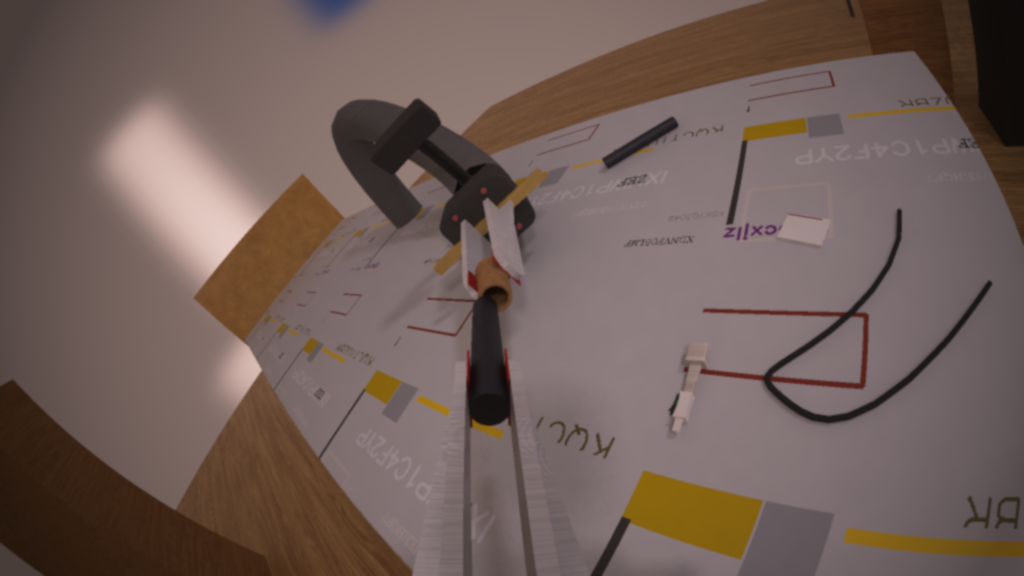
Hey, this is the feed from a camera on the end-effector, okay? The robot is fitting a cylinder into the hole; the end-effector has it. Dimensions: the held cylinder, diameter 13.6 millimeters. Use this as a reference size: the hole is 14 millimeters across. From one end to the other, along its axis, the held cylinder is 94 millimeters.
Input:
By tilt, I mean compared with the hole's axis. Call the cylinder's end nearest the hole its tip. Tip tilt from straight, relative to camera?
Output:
8° away from the camera.

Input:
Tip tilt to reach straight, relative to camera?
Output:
8° toward the camera.

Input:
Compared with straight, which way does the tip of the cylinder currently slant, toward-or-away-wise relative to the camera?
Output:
Away from the camera

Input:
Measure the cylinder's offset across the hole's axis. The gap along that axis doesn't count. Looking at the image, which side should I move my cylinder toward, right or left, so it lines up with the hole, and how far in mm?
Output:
Right, 6 mm

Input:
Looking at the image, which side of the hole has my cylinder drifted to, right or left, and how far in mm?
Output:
Left, 6 mm

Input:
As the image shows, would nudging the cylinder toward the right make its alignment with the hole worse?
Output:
No

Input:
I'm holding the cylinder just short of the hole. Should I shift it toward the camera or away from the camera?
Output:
I should shift it toward the camera.

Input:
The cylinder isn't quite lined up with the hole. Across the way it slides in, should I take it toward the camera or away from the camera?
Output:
toward

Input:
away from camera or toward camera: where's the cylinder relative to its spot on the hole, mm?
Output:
away from camera, 5 mm
